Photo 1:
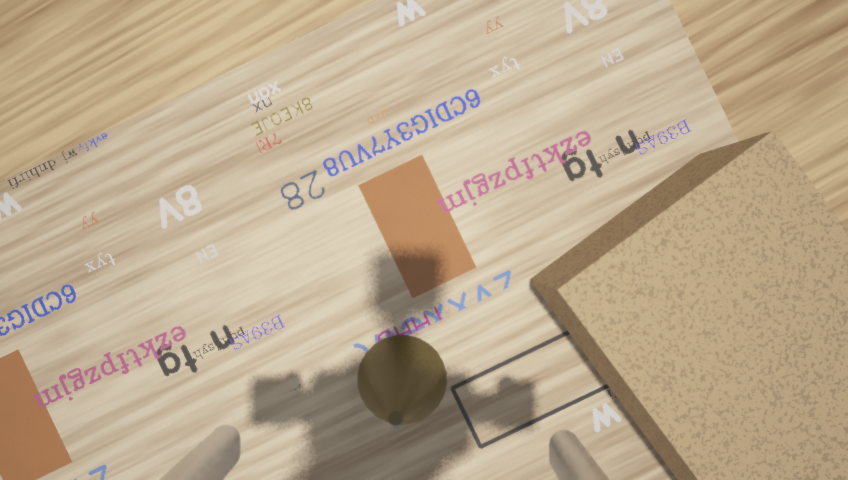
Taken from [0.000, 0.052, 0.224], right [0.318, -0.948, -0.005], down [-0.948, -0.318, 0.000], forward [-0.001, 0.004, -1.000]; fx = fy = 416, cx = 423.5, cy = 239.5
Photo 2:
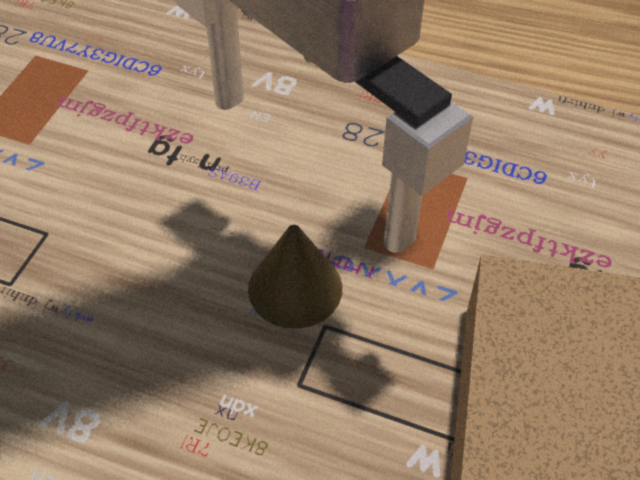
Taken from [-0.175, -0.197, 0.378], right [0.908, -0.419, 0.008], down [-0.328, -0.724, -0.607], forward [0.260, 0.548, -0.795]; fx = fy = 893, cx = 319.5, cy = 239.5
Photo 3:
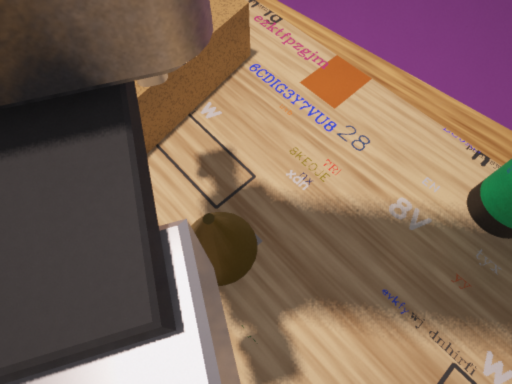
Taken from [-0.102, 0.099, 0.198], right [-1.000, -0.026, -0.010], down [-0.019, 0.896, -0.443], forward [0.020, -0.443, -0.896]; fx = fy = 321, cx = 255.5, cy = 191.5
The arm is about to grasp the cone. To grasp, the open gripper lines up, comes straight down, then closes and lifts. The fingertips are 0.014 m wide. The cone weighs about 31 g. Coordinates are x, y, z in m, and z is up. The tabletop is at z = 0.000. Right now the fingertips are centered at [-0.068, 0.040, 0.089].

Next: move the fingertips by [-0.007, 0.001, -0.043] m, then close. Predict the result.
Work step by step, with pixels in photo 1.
Open fingertips: [278, 410] and [510, 413]
Their height above the table: 0.046 m
Way in: clear.
The fingers overlap it by 0.003 m from their tips.
Width at the pads: 0.007 m
Once gripped, the pads press on it about 25° from head-on.
Weight: about 31 g
Center of mass: [400, 388], 0.000 m horizontally from the middle of where it's gripped
The pads can hold that.
Answer: It's held firmly, and lifts cleanly.
